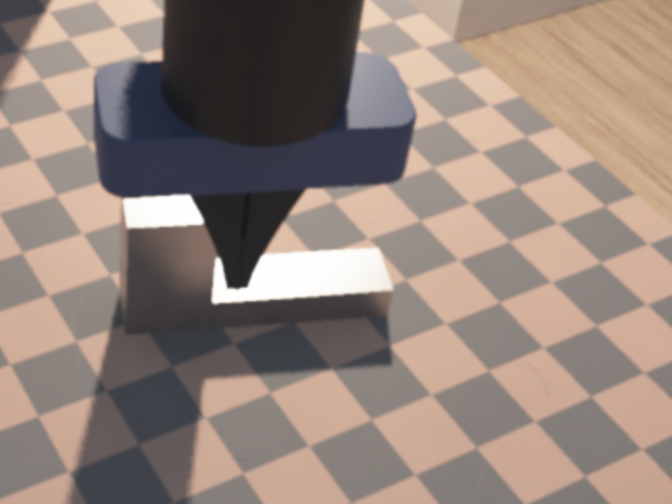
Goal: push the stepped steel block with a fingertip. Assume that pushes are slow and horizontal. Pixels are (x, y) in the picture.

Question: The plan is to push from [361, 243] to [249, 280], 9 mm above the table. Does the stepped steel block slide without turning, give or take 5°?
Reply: No
